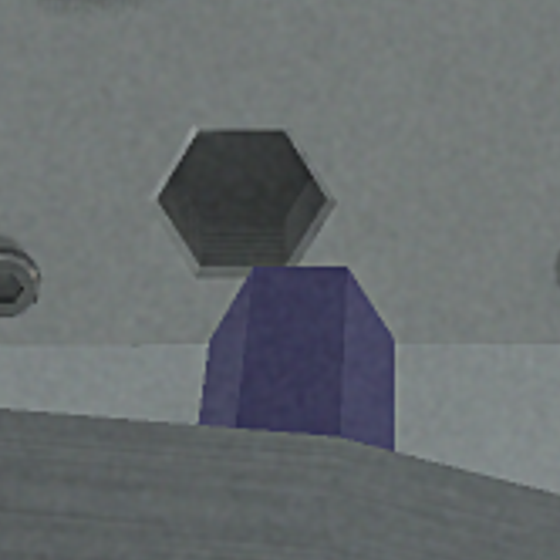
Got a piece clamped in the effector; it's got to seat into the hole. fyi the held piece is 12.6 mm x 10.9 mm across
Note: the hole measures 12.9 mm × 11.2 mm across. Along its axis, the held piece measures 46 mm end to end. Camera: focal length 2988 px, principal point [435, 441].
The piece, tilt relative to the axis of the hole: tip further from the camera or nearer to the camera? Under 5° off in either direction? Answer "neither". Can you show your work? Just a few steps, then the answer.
Tip at [302, 335]
10 mm back along its center line: [297, 400]
If it were straight, that would be at [303, 400]
The difference has a component of 0.6 px nearer to the camera
At about 13.75 px/mm, that's 0.6 / 13.75 = 0.0 mm
Its rear end leans asin(0.0 / 10) = 0° that way
Answer: neither
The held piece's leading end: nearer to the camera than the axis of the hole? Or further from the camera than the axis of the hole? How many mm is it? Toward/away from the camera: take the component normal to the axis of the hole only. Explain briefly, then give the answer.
Tip at [302, 335], hole at [242, 202]
Gap along the axis ≈ 24.7 mm
Pushed straight in, it lands at [299, 196]
Its miss has a component of 6.3 px nearer to the camera
Scale that way ≈ 12.27 px/mm
Offset = 6.3 / 12.27 = 0.5 mm
Answer: nearer, 0.5 mm
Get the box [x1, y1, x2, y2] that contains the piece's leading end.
[226, 271, 378, 398]
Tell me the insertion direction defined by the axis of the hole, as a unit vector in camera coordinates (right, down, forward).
[-0.05, -0.46, 0.89]
